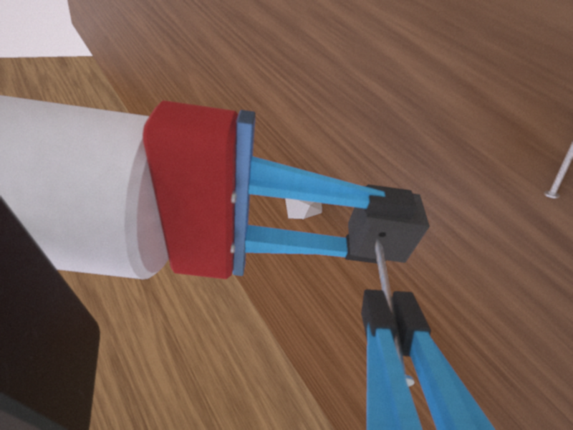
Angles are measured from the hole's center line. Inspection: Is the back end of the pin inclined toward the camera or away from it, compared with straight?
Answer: The back end is inclined 3° toward the camera.
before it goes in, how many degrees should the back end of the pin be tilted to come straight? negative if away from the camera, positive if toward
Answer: -3°
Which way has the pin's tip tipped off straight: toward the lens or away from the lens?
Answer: Away from the lens, by 3°.
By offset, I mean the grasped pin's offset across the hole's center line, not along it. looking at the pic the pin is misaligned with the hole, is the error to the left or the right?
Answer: to the left
